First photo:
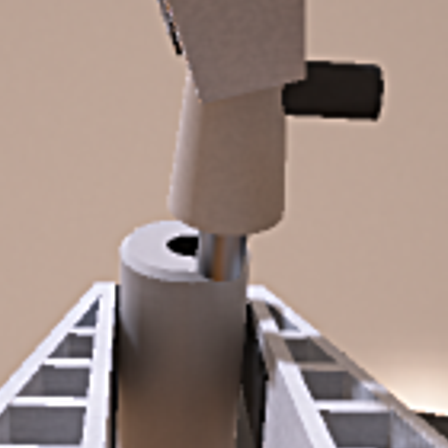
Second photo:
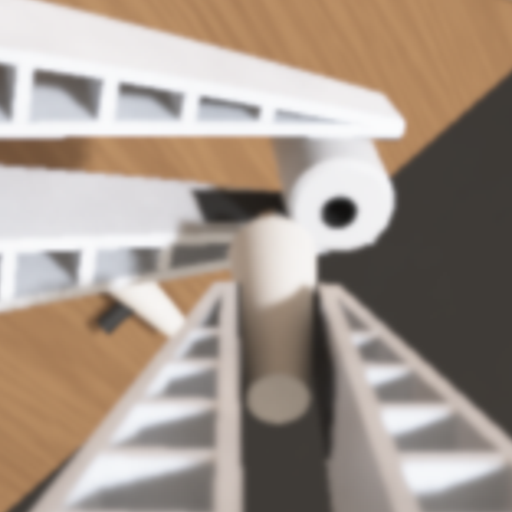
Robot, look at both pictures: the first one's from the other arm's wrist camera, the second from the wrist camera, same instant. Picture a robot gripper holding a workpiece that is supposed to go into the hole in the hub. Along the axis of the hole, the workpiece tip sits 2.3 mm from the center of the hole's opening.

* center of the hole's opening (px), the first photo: [192, 245]
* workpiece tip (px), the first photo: [220, 269]
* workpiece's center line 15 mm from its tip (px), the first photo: [229, 161]
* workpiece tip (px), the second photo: [270, 226]
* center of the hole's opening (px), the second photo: [339, 212]
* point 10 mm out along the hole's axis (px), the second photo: [348, 243]
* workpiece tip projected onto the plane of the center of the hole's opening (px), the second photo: [269, 219]
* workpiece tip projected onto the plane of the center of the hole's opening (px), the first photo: [218, 286]
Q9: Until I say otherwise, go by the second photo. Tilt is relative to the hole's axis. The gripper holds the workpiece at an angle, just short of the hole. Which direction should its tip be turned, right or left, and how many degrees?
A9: Left, 5 degrees
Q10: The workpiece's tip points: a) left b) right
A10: b
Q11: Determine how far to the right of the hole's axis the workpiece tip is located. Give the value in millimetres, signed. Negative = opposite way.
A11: -12
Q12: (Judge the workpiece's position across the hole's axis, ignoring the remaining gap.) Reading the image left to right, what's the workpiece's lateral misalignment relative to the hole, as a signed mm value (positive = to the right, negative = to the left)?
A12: -12 mm
